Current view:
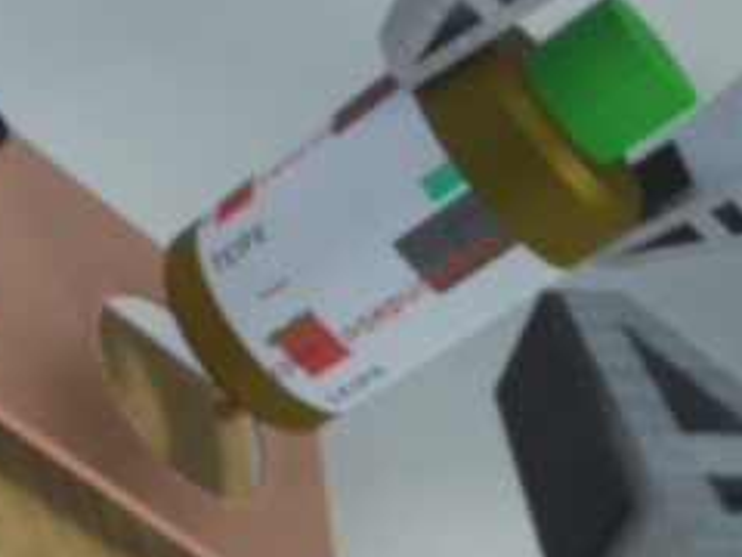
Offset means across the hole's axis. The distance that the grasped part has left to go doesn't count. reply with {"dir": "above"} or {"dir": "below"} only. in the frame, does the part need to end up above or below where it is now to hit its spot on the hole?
{"dir": "below"}
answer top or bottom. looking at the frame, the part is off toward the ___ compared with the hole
top
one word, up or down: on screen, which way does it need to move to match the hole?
down
